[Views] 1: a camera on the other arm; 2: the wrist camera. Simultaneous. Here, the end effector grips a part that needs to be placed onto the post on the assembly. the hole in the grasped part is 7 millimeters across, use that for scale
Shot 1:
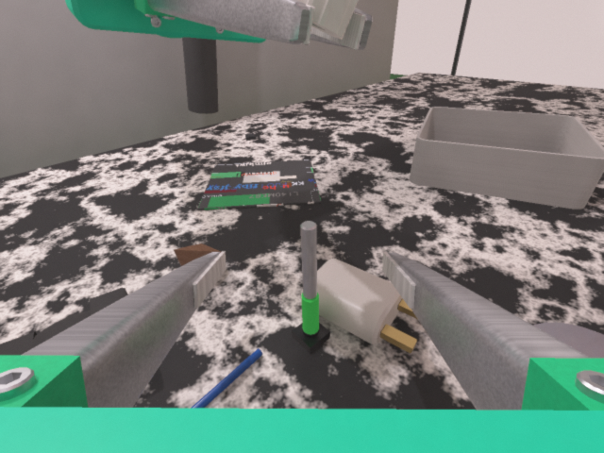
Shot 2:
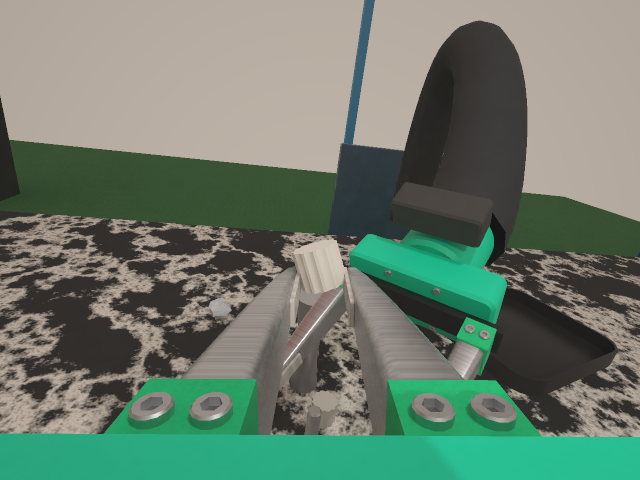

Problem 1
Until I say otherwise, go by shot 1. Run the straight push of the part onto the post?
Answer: No. Tilt the part's back end 25° left and 6° closer to the camera, pivoting on its lower end. Move the part 3.0 mm left and 2.9 mm closer to the camera. Then slide it straight on.
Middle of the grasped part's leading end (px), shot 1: (314,25)
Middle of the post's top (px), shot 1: (308,224)
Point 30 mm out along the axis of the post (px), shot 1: (307,154)
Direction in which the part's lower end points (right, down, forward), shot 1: [-0.39, 0.81, 0.44]
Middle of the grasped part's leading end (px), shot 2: (324,284)
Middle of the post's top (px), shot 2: (315,410)
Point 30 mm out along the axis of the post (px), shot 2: (322,361)
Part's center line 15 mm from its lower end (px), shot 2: (315,249)
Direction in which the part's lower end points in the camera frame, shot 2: [0.27, 0.95, 0.17]
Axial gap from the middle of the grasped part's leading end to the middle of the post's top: 69.4 mm
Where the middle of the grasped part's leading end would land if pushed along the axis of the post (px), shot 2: (306,410)
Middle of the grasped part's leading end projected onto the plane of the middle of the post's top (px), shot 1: (315,220)
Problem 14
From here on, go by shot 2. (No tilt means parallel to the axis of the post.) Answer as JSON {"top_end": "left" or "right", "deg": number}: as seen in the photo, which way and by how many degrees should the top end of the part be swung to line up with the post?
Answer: {"top_end": "right", "deg": 24}
